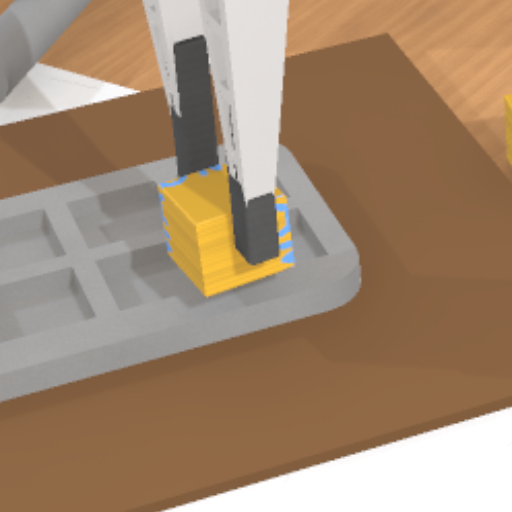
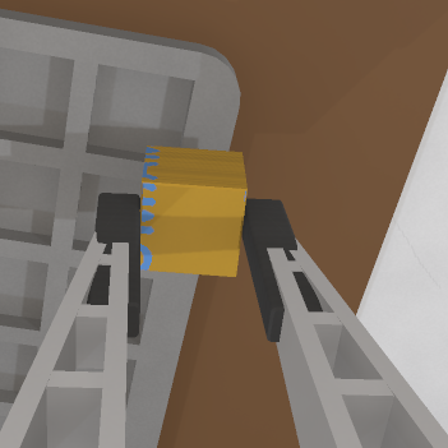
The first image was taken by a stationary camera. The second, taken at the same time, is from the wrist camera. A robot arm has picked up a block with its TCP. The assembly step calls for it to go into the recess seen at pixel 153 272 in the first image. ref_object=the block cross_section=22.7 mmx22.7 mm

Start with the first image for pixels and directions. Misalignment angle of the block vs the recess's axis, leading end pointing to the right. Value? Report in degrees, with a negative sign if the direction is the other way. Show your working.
Leading end at (231, 261)
20 mm back along its center line: (221, 189)
If it were straight, that would be at (222, 190)
The difference has a component of 1.5 px to the left
At about 4.33 px/mm, that's 1.5 / 4.33 = 0.3 mm
Its rear end leans asin(0.3 / 20) = 1° that way, so its leading end points to the right
Final answer: 1
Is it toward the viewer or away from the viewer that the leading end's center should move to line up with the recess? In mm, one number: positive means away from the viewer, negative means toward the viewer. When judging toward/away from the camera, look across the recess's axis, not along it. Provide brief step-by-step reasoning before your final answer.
The first image: leading end at (231, 261), recess at (153, 272)
The second image: leading end at (190, 190), recess at (121, 218)
Let g be the gap along the axis, d the offset away from the first image's camera, and s the offset to the right in the first image
s ≈ 18.4 mm
In the first image it looks -0.1 mm out along the axis: 0.83 g + 0.56 d - 0.01 s = -0.1
In the second image it looks 16.3 mm across the axis (right is positive): -0.96 d + 0.28 s = 16.3
Solving: g = 7.9 mm, d = -11.6 mm
Final answer: 11.6
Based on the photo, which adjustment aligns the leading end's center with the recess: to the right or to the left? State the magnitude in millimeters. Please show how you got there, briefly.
Leading end at (231, 261), recess at (153, 272)
Gap along the axis ≈ 7.8 mm
Pushed straight in, it lands at (234, 289)
Its miss has a component of 77.8 px to the right
Scale that way ≈ 4.22 px/mm
Offset = 77.8 / 4.22 = 18.4 mm
Final answer: 18.4 mm left
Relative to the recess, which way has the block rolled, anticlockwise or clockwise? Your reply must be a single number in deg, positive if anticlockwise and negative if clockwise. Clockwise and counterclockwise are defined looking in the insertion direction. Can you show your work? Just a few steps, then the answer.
Across its leading end, its midline runs from (188, 276) to (272, 247)
Matched to the recess, that would run from (187, 274) to (274, 250)
So it's rolled about 7° anticlockwise
Final answer: 7
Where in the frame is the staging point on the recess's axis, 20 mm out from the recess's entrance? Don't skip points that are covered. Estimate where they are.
(144, 203)
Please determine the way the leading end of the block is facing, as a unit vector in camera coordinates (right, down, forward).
[0.07, 0.90, 0.44]
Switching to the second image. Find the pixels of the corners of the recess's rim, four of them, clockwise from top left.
(82, 172), (172, 186), (157, 262), (71, 249)
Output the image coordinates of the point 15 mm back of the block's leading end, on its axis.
(190, 220)
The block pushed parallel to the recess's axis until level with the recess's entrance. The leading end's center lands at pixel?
(189, 176)
